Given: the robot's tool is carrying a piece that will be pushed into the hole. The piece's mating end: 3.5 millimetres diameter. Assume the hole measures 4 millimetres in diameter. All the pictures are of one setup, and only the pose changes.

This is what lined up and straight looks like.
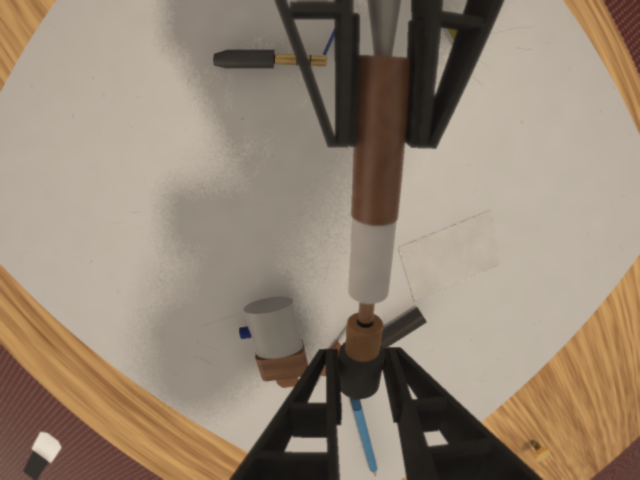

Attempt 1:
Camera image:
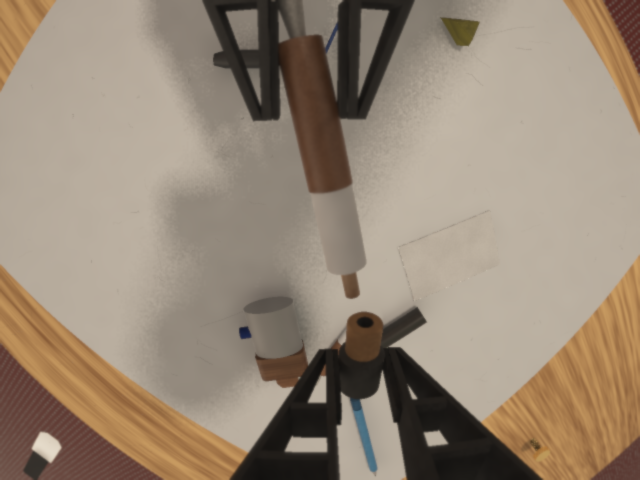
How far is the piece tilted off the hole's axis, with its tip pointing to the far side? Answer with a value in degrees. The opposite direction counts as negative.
-4.1
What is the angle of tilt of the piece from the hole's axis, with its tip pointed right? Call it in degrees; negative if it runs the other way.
12.7
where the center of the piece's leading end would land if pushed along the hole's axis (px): (351, 312)

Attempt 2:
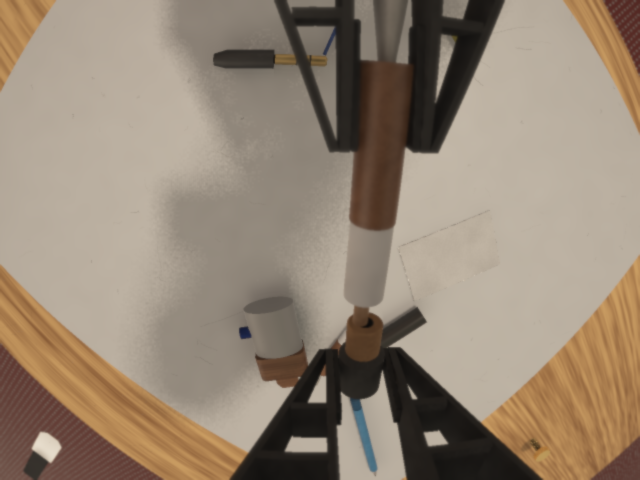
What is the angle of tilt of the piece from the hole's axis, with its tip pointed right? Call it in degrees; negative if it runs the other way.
-1.9
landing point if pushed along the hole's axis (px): (359, 322)

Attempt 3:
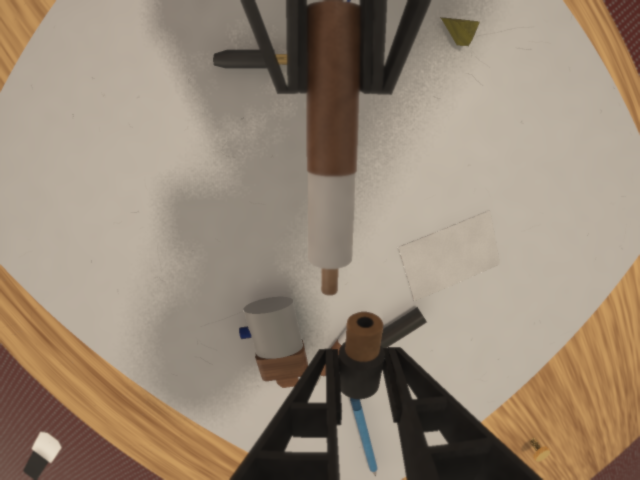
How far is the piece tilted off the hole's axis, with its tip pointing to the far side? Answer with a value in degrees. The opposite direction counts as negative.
-3.6
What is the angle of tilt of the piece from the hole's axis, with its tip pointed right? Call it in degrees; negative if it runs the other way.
0.0
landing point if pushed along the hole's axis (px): (328, 325)

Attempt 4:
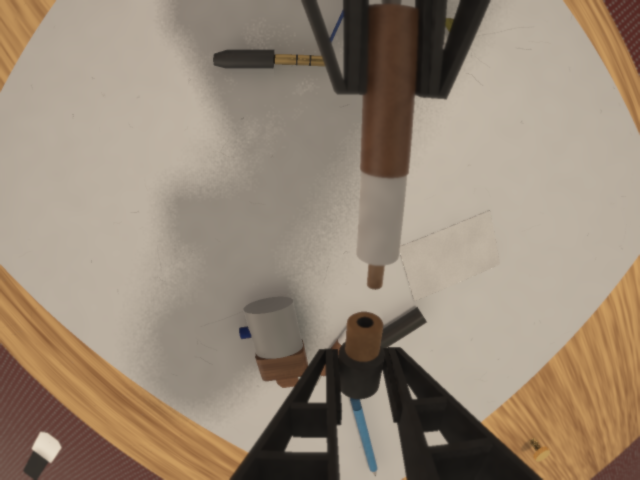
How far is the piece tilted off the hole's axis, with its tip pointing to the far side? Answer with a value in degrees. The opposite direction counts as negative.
0.0
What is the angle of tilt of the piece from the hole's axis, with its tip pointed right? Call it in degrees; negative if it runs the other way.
0.0
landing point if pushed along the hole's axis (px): (370, 318)

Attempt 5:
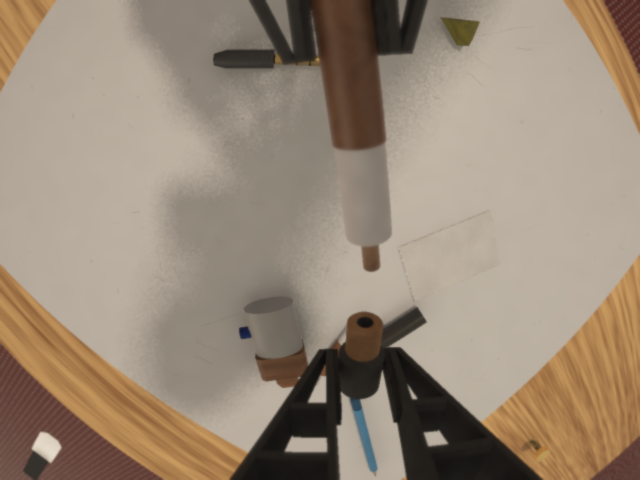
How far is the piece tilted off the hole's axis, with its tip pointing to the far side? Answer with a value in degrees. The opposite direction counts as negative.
4.7
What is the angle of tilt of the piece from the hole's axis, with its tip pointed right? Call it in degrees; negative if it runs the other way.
8.0
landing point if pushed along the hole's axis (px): (365, 327)

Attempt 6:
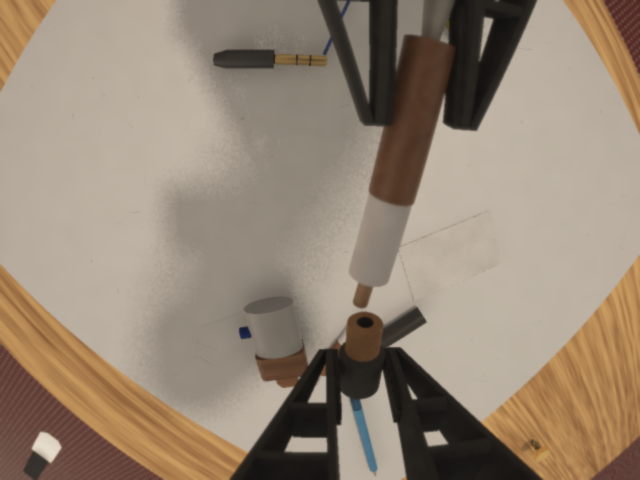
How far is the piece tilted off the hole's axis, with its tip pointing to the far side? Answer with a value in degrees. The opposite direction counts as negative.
-2.1
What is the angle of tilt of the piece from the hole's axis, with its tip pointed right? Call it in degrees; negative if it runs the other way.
-10.0
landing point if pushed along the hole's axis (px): (358, 321)
